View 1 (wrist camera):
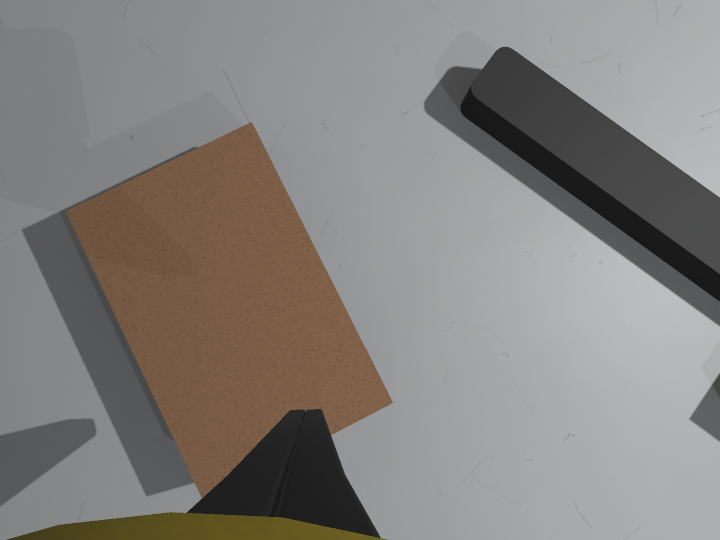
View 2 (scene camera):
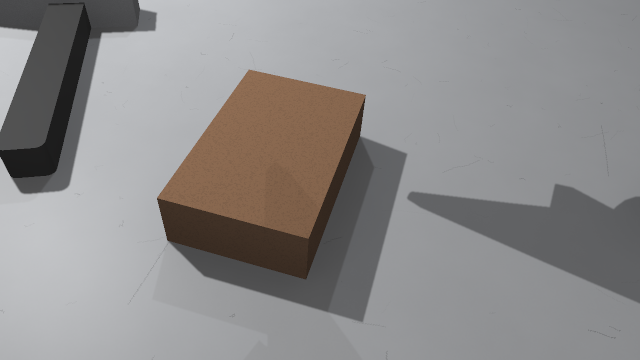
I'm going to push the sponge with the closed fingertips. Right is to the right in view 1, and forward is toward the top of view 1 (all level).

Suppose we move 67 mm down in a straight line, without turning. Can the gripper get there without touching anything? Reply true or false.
false
